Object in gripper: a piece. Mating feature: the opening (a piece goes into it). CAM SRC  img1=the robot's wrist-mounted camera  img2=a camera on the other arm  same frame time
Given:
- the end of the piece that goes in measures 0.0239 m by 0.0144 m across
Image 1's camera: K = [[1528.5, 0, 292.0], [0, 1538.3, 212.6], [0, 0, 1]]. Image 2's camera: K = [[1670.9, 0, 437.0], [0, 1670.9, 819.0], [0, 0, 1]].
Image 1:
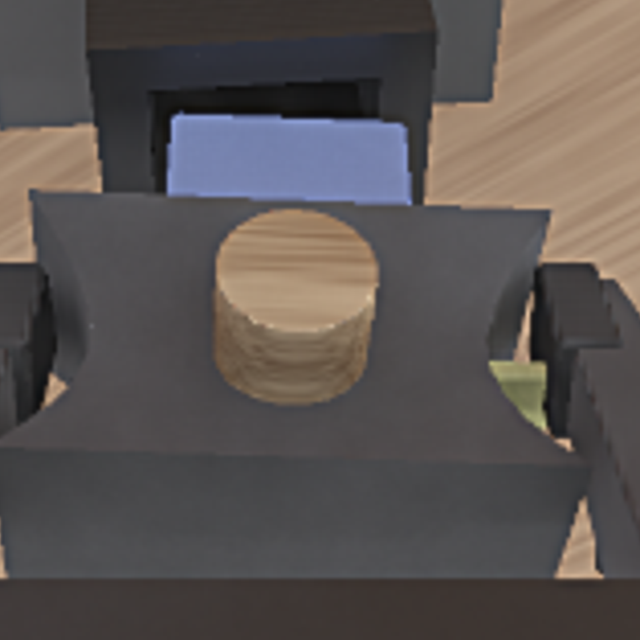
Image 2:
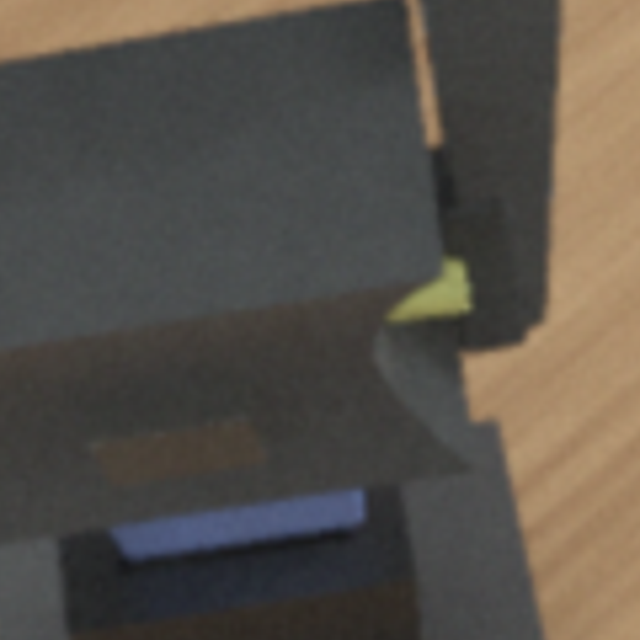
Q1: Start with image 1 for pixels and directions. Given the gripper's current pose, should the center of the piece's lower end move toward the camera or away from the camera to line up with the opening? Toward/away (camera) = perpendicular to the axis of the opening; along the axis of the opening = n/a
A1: Toward
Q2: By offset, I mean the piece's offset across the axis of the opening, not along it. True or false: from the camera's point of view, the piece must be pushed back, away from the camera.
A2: False
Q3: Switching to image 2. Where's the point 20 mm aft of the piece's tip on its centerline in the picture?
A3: [193, 371]
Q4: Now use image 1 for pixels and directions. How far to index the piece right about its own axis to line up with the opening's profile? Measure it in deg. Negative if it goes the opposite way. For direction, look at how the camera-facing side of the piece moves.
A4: -3
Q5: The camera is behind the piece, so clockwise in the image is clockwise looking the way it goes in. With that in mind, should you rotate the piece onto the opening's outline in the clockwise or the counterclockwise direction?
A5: Rotate it in the counterclockwise direction.
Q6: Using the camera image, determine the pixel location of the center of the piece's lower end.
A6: [285, 165]
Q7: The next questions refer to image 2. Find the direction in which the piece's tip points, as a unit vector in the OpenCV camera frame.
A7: [0.10, 0.30, 0.95]
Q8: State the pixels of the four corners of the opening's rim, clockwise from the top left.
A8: [102, 452], [332, 416], [353, 538], [116, 576]
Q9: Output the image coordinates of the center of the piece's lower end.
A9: [241, 480]
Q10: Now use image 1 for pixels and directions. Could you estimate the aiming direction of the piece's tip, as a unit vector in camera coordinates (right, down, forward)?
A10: [0.00, -0.73, 0.69]
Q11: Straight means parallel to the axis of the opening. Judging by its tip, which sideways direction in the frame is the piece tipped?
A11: Right
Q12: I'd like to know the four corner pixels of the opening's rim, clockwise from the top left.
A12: [146, 91], [380, 77], [375, 182], [155, 196]
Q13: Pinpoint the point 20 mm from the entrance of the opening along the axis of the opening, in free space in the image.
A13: [280, 274]
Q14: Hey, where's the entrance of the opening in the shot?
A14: [265, 138]
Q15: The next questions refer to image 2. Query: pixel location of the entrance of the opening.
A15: [226, 495]
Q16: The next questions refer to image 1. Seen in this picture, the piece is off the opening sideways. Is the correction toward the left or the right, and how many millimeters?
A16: Toward the left, 1.8 mm
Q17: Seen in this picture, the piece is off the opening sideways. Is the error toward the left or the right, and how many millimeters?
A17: Toward the right, 1.8 mm
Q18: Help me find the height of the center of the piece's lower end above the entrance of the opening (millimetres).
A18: 3.6
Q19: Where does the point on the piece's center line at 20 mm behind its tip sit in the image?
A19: [284, 311]
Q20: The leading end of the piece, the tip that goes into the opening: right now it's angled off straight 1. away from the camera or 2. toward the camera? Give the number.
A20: 2
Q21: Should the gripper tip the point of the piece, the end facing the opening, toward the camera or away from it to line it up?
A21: Away from it
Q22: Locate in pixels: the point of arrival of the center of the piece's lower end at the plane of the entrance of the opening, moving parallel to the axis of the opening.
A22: [282, 143]
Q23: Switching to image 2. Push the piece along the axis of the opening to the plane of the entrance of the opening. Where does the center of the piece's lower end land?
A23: [245, 498]
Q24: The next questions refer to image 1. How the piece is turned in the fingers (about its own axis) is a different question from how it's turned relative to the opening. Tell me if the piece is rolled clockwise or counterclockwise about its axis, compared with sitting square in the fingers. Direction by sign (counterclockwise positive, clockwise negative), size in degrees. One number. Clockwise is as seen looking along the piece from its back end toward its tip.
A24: -3
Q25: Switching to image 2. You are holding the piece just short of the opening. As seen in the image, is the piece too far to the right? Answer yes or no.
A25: Yes
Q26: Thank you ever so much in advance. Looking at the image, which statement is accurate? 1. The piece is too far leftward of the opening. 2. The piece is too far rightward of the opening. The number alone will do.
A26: 2
